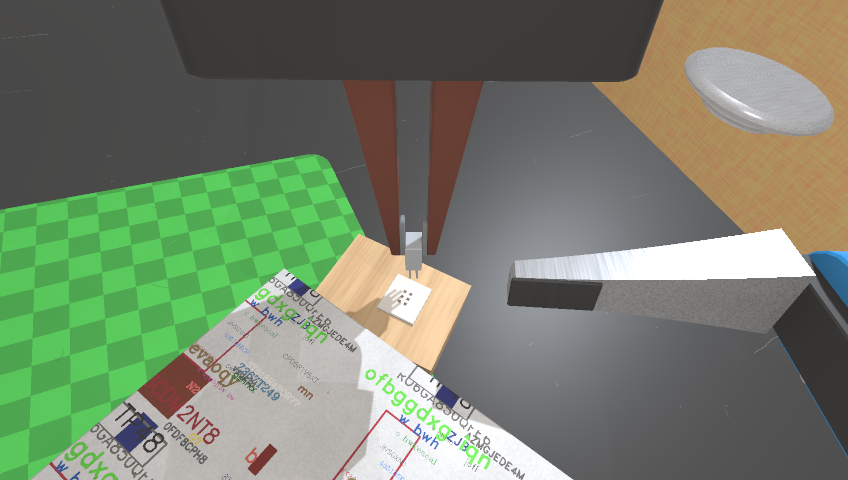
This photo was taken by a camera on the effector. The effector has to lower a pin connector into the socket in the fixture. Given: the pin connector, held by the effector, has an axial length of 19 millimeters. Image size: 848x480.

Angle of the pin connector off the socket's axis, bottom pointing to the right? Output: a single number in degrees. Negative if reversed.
7.6

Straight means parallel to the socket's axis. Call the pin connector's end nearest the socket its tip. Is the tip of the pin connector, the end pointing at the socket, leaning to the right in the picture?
Yes

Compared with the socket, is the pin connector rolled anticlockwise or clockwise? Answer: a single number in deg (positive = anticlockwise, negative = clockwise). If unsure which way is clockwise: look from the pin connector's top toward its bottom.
25.4

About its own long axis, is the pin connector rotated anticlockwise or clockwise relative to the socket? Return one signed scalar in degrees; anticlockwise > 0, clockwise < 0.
25.4

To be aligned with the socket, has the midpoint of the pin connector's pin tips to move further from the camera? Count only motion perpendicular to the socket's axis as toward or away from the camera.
No

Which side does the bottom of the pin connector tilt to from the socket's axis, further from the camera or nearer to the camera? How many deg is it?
1.4° nearer

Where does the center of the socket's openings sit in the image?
(405,297)

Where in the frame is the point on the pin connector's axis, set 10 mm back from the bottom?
(413,256)

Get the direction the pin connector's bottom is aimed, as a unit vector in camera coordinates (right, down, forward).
[-0.02, 0.67, 0.74]

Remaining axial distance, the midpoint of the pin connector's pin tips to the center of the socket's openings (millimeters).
8.3 mm

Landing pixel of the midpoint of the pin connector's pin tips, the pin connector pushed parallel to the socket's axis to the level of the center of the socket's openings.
(410,284)

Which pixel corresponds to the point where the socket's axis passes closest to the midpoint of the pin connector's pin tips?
(407,286)
